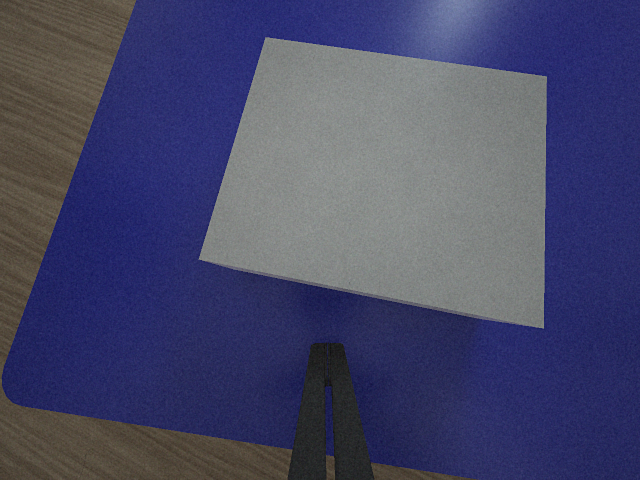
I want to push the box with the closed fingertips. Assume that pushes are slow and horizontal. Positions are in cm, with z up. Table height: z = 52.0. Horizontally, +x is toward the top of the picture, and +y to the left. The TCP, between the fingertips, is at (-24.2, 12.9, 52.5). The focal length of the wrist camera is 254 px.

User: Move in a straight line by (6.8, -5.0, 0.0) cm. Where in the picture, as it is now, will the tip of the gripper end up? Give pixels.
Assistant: (426, 201)

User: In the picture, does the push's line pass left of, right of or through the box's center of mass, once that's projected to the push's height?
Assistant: Right of it

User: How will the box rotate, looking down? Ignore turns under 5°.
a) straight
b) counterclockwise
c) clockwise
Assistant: b
